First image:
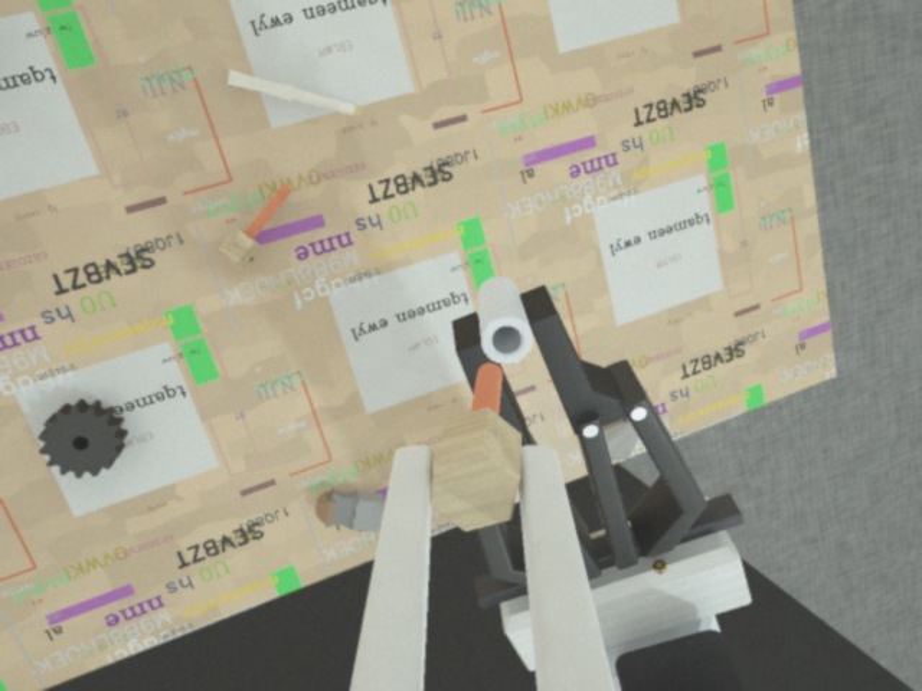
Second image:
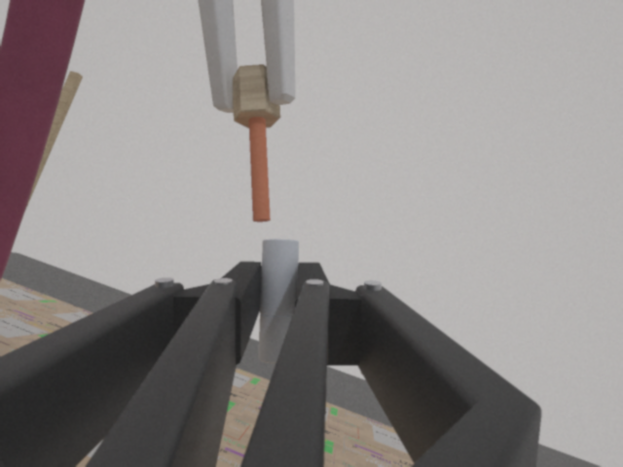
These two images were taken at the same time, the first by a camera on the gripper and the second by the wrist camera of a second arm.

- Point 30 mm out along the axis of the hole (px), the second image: [283, 161]
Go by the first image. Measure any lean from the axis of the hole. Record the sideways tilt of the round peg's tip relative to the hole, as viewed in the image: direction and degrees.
Right, 5°
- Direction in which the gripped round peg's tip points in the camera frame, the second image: [0.06, 0.99, -0.14]
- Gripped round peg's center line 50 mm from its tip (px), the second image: [255, 91]
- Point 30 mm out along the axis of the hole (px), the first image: [515, 386]
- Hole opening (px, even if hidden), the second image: [280, 240]
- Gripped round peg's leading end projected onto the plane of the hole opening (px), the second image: [260, 239]
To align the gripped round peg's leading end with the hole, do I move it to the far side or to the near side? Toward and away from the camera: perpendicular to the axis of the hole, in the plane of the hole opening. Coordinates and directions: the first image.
Near side
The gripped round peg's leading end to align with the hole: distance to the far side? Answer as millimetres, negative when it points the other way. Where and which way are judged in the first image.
-6.0
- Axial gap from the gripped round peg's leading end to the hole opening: 6.7 mm
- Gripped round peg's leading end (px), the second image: [261, 220]
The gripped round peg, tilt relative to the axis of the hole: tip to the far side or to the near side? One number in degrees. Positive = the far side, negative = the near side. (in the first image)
+1
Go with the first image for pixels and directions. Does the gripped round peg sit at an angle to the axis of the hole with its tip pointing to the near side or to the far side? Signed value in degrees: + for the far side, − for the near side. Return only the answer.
+1
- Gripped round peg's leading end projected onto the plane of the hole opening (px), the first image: [489, 364]
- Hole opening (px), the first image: [506, 340]
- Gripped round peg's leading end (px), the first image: [490, 374]
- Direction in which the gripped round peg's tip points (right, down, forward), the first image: [0.09, -0.33, 0.94]
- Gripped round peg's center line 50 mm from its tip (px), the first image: [475, 474]
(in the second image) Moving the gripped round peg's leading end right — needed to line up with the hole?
Yes
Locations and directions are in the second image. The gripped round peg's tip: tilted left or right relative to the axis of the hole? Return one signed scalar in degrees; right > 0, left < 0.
+5
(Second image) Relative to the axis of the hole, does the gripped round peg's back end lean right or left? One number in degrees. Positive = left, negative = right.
+5
